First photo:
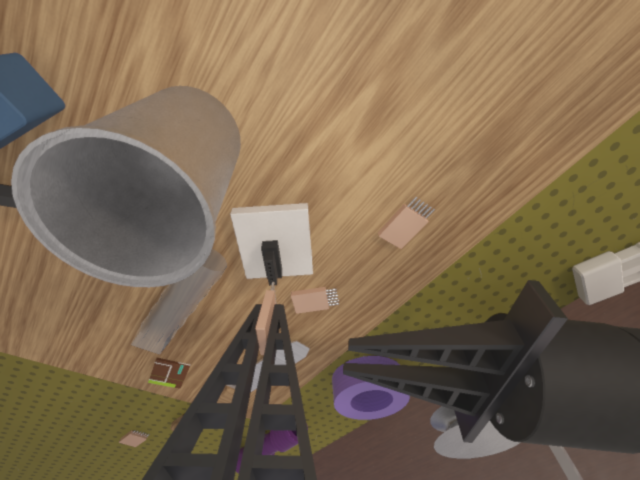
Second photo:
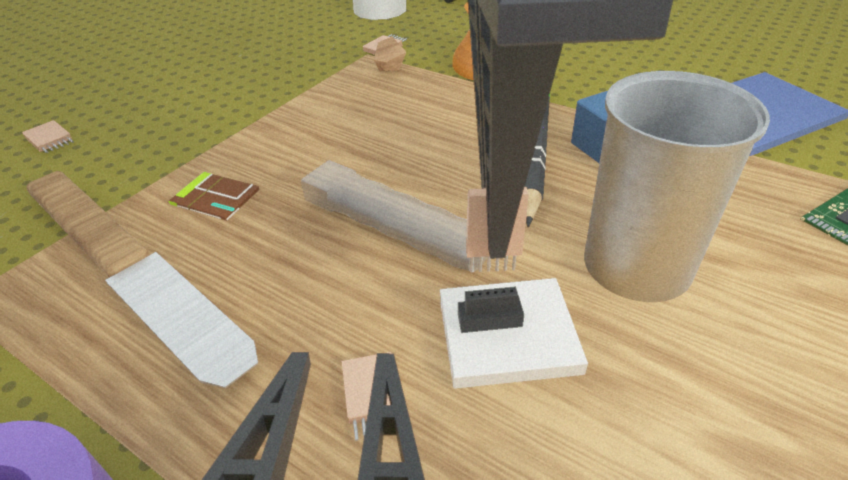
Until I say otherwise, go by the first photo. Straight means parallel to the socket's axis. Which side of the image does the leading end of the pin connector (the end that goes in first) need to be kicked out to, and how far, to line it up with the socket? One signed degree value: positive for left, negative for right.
6.1°

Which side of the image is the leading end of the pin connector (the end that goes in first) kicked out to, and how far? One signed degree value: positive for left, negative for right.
-6.1°

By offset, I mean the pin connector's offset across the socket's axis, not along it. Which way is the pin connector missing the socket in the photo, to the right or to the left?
It's missing it to the right.
